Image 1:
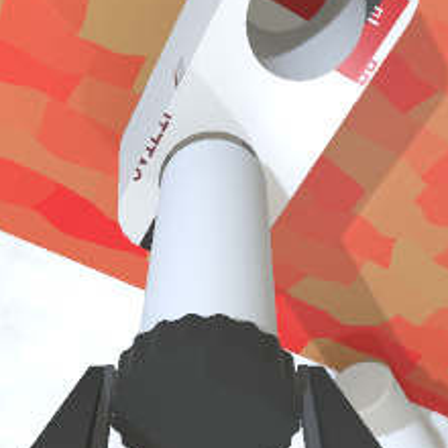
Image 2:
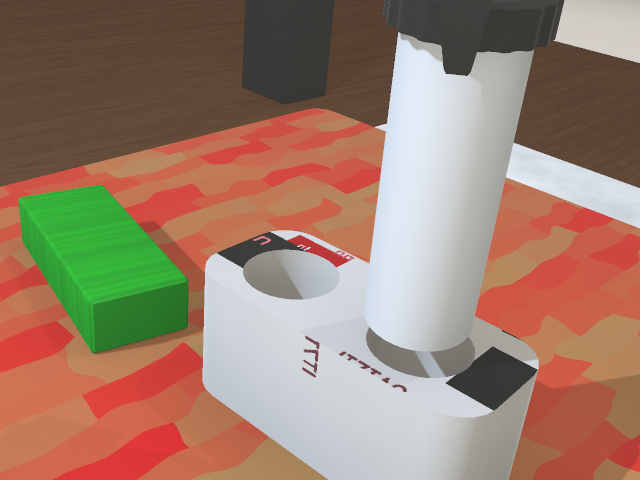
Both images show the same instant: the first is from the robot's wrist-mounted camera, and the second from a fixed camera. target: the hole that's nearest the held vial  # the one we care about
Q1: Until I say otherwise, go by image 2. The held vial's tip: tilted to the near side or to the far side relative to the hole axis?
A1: far side
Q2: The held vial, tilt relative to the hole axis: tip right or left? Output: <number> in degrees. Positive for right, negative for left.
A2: 0
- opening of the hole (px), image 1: [211, 181]
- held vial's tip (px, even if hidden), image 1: [213, 188]
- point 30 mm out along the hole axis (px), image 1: [220, 239]
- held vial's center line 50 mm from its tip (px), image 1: [209, 299]
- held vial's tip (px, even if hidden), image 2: [417, 318]
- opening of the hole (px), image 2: [420, 343]
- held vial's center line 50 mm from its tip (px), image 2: [447, 145]
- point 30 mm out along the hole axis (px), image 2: [438, 243]
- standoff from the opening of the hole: 7.5 mm
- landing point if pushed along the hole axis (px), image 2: [413, 341]
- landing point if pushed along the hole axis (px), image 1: [211, 175]
